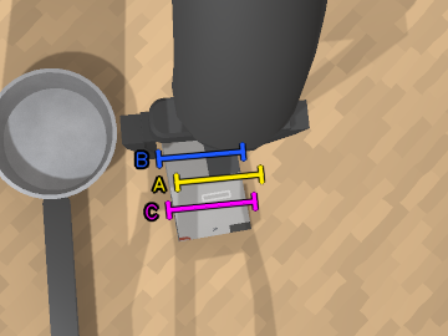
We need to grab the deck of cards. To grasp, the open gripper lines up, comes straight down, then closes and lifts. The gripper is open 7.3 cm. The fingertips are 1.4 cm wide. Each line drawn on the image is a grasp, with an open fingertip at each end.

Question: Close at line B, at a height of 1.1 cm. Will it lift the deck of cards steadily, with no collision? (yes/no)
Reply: yes
